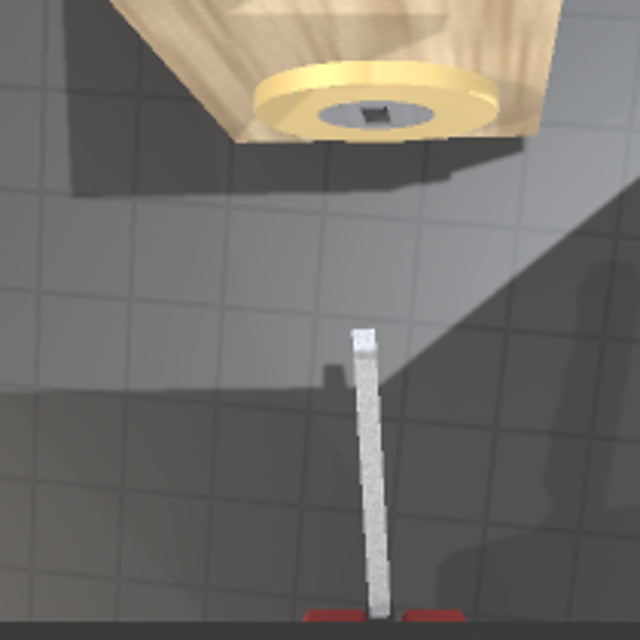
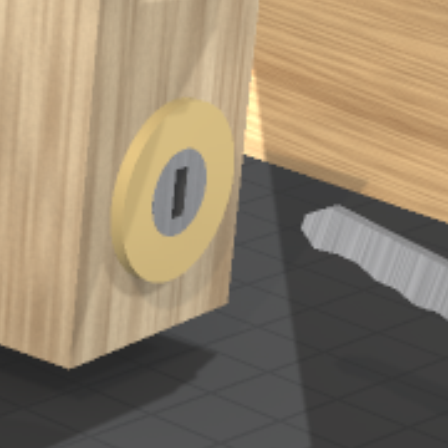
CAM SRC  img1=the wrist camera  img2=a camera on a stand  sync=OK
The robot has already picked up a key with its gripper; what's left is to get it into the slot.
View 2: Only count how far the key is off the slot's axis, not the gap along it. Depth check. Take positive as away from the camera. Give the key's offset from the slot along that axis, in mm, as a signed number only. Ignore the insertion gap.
-2.0

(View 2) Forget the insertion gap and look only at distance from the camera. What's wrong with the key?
Too close to the camera.

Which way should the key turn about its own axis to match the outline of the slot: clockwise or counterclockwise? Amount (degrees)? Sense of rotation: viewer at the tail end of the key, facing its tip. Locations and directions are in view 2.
counterclockwise, 6°

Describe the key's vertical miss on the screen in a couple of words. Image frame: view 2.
Too far up

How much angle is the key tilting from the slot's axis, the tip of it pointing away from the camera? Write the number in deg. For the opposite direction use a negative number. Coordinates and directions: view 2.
-7

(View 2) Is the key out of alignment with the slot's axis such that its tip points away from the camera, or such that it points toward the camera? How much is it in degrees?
toward, 7°
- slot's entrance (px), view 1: (376,115)
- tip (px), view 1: (363,328)
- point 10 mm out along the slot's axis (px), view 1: (375,210)
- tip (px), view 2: (307,220)
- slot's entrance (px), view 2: (179,192)
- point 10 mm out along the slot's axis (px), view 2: (235,210)
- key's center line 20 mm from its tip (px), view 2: (427,281)
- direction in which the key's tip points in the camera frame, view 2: [-0.75, -0.48, 0.46]
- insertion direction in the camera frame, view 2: [-0.74, -0.33, 0.59]
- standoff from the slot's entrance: 22.9 mm
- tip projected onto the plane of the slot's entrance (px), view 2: (175,179)
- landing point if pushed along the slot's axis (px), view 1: (363,110)
